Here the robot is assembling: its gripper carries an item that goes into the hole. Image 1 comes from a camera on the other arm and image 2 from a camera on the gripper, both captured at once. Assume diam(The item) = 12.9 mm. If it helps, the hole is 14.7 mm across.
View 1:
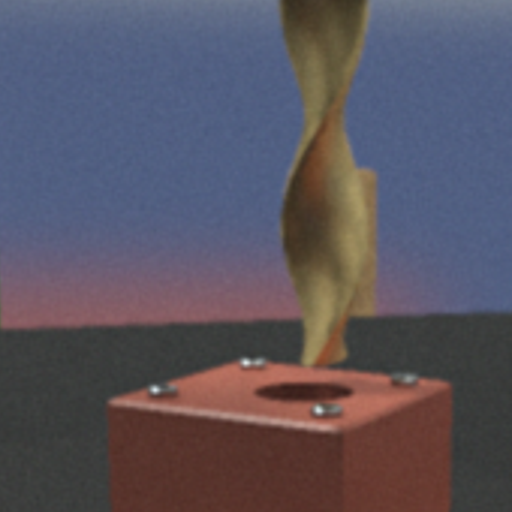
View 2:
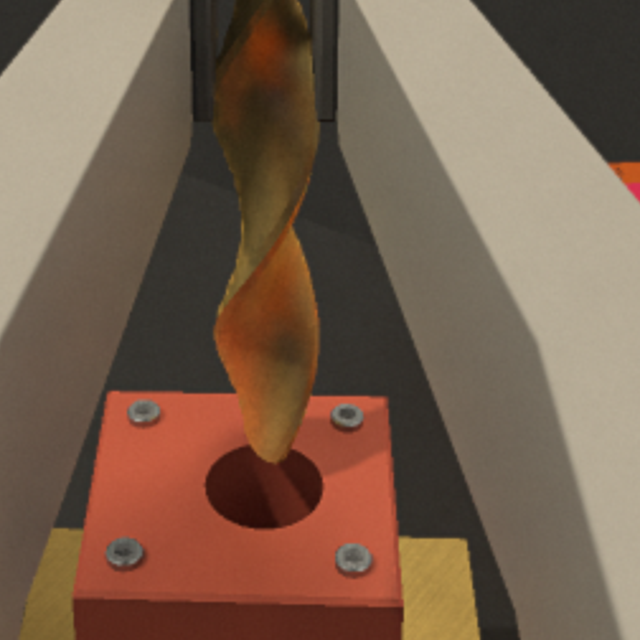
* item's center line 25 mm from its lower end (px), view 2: (265,262)
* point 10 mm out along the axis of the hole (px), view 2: (263,421)
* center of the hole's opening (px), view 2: (264,485)
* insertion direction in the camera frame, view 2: [0.02, 0.92, 0.40]
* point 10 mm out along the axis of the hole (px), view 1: (303,324)
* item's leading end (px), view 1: (324,358)
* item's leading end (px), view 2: (267,427)
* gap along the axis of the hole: 0.0041 m
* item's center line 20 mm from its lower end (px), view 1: (324,224)
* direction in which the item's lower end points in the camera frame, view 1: [-0.02, 0.98, 0.21]
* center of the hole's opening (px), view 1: (304,391)
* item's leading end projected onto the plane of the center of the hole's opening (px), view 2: (267,452)
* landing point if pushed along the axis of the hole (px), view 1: (324,385)
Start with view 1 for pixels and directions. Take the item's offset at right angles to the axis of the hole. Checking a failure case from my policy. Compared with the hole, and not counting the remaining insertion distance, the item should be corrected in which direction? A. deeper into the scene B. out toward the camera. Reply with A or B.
B
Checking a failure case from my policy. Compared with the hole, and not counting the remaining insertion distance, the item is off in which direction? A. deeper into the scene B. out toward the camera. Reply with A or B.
A
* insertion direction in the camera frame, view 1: [-0.02, 0.98, 0.21]
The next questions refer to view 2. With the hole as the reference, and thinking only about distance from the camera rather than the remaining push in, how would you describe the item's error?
Further from the camera than the target
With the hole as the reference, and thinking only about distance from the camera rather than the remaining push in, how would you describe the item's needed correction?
Closer to the camera
